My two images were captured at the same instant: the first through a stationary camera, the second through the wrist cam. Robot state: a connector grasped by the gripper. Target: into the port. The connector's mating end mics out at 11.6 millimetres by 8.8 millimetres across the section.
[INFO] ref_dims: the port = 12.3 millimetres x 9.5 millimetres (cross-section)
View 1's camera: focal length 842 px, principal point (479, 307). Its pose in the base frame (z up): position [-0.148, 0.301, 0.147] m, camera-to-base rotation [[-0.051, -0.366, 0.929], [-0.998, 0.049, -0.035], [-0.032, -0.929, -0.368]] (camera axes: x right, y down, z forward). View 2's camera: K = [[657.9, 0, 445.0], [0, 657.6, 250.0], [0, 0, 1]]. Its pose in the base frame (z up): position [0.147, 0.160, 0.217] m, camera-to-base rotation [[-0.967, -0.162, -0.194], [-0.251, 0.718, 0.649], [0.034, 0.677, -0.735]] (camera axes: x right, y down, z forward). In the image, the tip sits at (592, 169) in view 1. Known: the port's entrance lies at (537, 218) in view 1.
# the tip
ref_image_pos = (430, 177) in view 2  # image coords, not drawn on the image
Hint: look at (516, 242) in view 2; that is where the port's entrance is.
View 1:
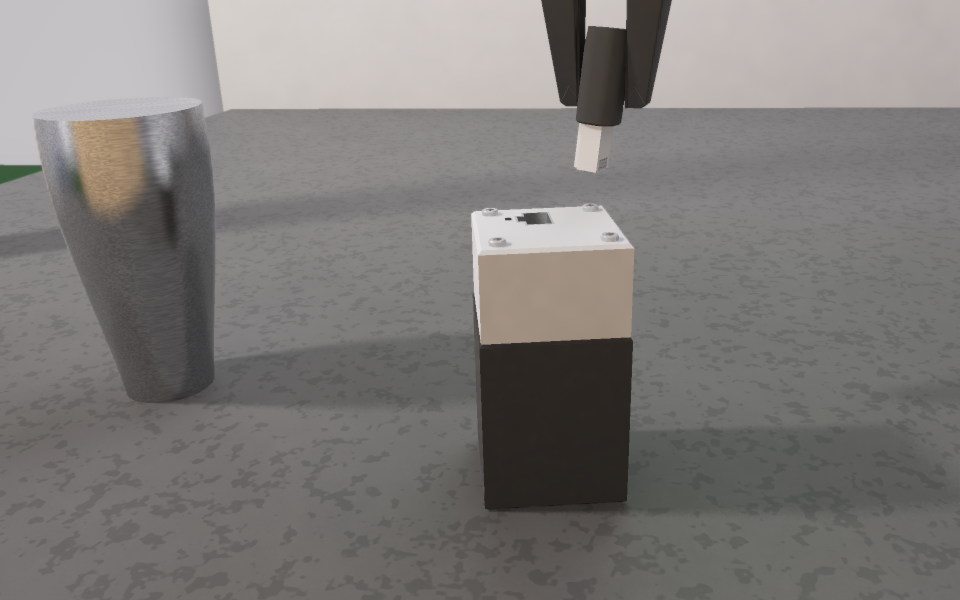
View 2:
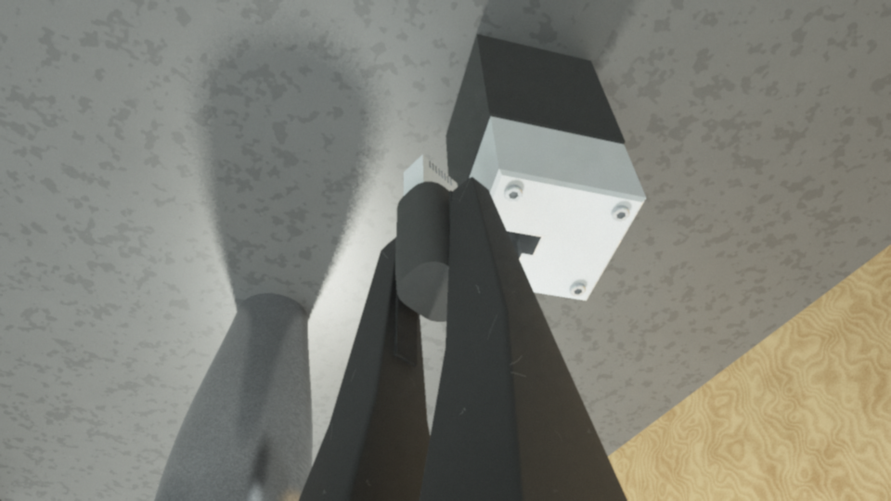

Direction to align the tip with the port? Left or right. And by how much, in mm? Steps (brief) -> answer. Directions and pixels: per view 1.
Tip at (592, 169), port at (537, 218)
Gap along the axis ≈ 7.2 mm
Pushed straight in, it lands at (591, 190)
Its miss has a component of 54.4 px right
Scale that way ≈ 3.22 px/mm
Offset = 54.4 / 3.22 = 16.9 mm
So: left, 16.9 mm

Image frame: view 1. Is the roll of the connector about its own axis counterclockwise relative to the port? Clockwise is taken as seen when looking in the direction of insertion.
no

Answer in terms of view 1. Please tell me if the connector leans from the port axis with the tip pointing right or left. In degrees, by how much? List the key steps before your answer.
Tip at (592, 169)
30 mm back along its center line: (604, 74)
If it were straight, that would be at (593, 74)
The difference has a component of 10.7 px right
At about 3.22 px/mm, that's 10.7 / 3.22 = 3.3 mm
Its back end leans asin(3.3 / 30) = 6° that way, so its tip points left
So: left, 6 degrees

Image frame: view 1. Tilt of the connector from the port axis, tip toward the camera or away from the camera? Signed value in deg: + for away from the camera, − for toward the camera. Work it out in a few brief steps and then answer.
If it were straight, the connector would be seen about 78° from end-on
It's seen about 80° from end-on
Its back end leans 80 - 78 = 2° away from the camera, so its tip points toward the camera
So: -2

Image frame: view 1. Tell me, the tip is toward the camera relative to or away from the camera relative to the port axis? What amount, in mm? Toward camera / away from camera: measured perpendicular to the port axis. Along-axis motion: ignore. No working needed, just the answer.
away, 33.1 mm

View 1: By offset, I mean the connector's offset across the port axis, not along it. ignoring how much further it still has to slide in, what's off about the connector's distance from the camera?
it's too far
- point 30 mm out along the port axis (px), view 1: (536, 115)
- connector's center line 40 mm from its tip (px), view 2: (435, 279)
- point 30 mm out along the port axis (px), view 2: (530, 323)
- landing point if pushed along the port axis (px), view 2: (430, 160)

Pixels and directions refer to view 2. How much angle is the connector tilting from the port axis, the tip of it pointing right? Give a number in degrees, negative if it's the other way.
-1
